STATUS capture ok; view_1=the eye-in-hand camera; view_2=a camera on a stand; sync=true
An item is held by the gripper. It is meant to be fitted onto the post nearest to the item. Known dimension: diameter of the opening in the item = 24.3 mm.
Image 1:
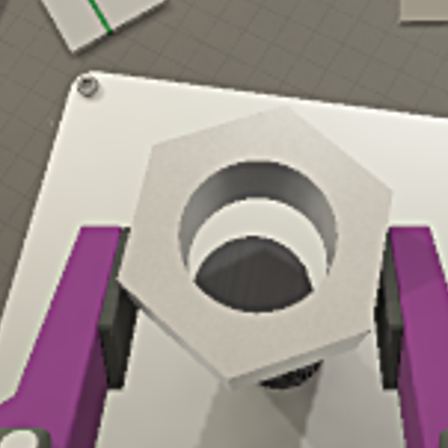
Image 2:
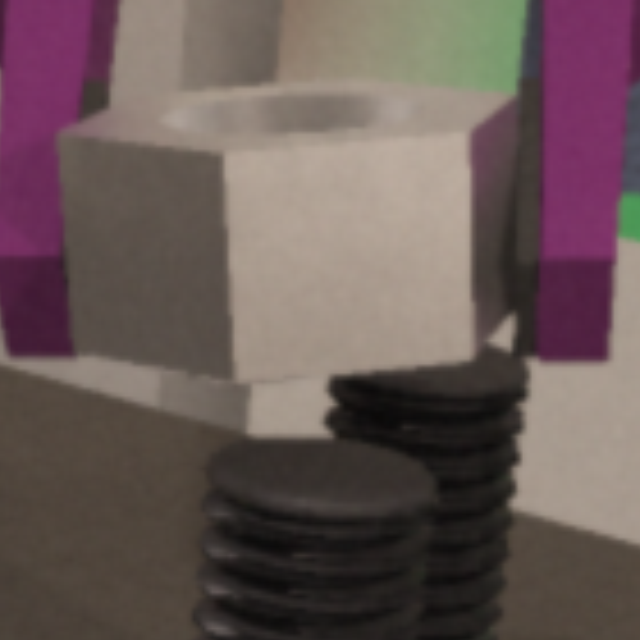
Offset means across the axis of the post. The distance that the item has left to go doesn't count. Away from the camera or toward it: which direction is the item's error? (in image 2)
Toward the camera.
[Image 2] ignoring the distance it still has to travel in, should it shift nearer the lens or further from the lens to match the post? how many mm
further from the lens, 1.9 mm
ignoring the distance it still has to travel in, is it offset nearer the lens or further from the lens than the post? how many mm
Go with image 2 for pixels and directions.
nearer the lens, 1.9 mm
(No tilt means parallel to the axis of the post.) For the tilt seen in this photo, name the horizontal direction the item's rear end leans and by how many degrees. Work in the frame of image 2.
Left, 7°
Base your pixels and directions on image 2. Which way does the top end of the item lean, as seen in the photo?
Left
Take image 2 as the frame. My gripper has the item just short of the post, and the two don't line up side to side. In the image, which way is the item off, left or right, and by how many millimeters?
Left, 3.3 mm
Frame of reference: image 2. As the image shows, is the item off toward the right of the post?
No
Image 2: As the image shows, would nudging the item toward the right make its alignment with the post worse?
No
